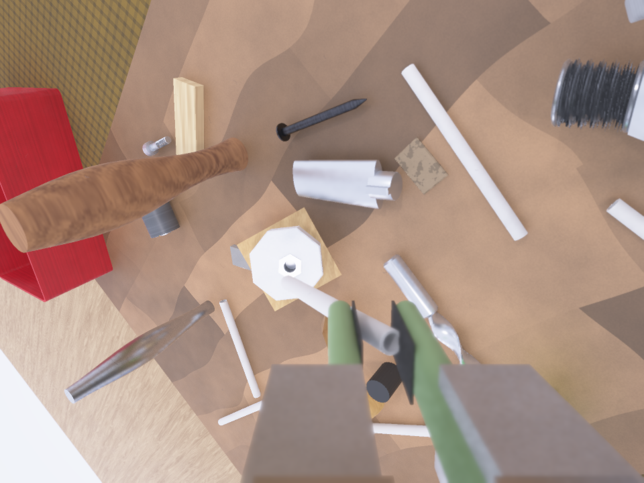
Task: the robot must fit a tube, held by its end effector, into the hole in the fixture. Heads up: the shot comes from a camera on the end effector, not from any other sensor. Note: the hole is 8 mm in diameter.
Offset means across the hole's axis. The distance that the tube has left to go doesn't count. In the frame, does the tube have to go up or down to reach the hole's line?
It has to go down in the frame.
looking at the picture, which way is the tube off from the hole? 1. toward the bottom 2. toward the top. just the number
2
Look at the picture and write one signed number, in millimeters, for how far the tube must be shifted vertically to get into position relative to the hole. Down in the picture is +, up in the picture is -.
+2.4 mm
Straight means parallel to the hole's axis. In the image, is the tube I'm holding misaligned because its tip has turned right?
No
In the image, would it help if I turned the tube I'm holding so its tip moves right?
Yes
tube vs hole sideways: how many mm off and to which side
4.9 mm, right
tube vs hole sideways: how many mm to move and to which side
4.9 mm, left
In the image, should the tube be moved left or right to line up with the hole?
Left
